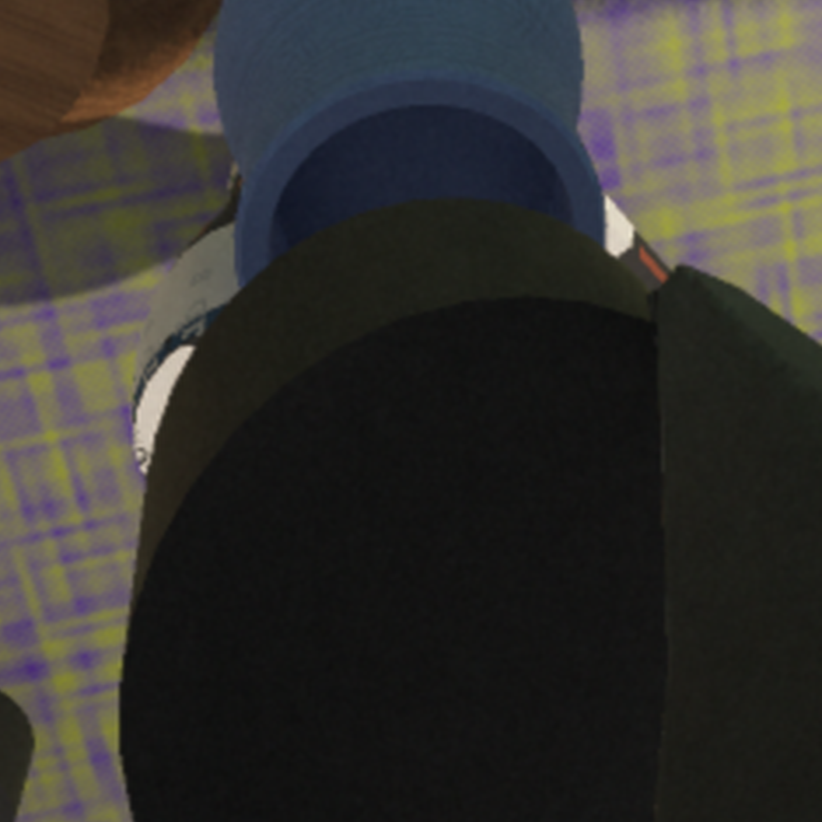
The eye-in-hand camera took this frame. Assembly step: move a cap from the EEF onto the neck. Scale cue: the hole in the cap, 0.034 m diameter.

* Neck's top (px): (423, 248)
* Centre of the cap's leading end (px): (436, 479)
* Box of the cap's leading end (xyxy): [145, 196, 699, 764]
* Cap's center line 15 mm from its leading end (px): (488, 636)
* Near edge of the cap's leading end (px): (395, 202)
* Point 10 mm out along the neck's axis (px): (433, 321)
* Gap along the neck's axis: 22 mm
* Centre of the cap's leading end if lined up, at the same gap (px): (448, 437)
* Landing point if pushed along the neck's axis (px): (414, 282)
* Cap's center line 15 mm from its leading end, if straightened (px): (459, 693)
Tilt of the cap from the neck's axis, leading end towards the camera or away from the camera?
Away
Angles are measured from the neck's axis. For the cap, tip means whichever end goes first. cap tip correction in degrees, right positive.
7
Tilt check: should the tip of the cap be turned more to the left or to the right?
right
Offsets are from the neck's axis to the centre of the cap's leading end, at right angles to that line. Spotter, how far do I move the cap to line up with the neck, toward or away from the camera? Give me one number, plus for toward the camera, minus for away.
+3 mm
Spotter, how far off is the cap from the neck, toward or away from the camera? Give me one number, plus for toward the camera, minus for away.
-3 mm
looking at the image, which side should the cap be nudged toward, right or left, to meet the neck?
right
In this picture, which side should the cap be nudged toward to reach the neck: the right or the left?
It should be nudged toward the right.
